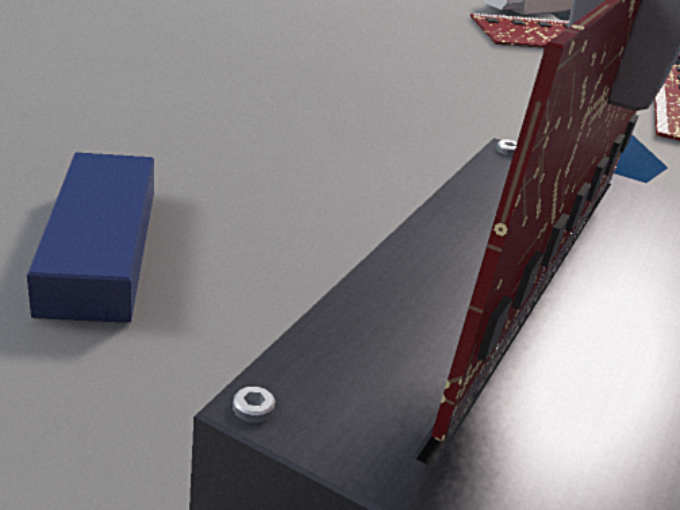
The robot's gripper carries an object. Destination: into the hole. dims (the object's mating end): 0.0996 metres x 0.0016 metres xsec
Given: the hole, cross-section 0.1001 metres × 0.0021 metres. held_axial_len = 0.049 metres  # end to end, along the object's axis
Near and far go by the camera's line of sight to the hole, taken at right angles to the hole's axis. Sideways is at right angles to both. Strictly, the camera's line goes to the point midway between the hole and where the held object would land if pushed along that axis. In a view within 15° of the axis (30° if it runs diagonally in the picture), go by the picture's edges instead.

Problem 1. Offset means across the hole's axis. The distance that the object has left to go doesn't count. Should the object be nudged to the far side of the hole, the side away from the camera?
No

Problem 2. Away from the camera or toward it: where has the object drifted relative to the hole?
Away from it

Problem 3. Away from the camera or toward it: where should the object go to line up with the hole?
Toward it
